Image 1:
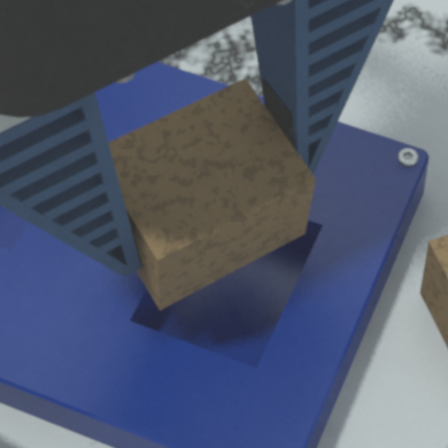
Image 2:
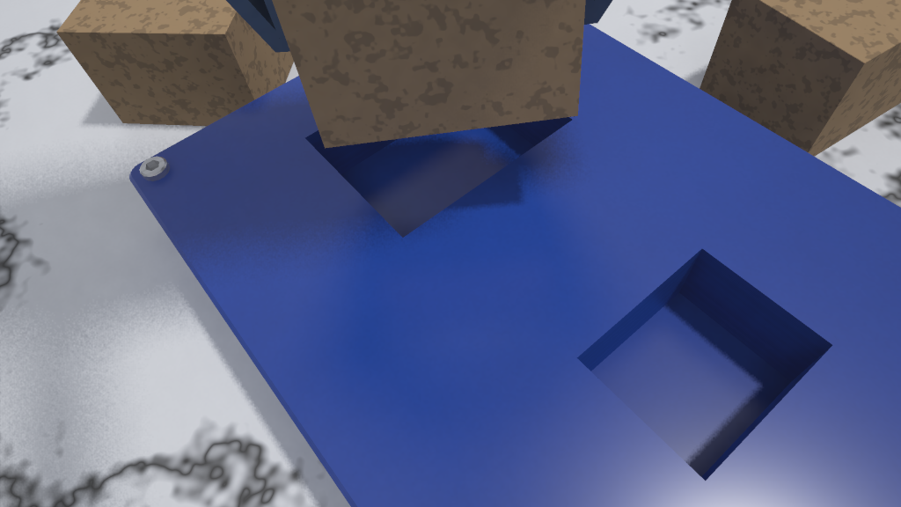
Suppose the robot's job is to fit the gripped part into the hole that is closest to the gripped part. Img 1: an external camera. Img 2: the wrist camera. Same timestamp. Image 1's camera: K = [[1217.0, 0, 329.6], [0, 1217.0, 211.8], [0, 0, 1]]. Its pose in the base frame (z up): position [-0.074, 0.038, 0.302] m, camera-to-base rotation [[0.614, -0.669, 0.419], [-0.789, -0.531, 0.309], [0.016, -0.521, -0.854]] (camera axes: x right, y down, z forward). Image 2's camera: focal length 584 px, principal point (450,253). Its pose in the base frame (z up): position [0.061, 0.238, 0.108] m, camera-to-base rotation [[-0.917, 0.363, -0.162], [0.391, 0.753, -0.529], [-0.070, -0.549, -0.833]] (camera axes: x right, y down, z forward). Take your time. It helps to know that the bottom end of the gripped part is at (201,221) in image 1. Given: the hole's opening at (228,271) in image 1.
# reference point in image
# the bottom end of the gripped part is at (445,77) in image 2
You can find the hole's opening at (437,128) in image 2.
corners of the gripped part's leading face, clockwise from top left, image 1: (97,208), (240,138), (305,233), (160,310)
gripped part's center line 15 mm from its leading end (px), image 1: (202,193)
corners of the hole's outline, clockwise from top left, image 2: (304,138), (464,43), (572,119), (402,237)
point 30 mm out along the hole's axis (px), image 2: (421,2)
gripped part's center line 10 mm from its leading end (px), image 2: (437,25)
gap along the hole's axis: 19.1 mm
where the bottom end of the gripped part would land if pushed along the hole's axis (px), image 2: (452,150)
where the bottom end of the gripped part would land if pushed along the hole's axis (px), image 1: (207,258)

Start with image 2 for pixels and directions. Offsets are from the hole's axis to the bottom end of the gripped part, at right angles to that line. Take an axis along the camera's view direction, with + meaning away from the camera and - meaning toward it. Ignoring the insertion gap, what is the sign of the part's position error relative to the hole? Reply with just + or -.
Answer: -

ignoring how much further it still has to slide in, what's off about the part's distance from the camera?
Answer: it's too close

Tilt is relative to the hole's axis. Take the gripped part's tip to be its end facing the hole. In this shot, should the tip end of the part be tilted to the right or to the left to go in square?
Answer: It should be tilted to the left.

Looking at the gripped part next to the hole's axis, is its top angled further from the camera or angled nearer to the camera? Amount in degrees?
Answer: 7° further

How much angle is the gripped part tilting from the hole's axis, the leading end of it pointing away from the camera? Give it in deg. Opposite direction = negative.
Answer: -7

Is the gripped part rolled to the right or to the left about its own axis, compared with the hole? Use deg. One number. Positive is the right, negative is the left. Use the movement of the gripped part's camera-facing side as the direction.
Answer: -36

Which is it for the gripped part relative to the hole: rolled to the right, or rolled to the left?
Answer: left

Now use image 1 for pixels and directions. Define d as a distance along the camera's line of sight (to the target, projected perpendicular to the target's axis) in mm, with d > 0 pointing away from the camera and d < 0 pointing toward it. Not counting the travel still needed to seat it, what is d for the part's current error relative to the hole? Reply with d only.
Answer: 5.0

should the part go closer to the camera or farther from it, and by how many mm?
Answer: closer to the camera, 5.0 mm
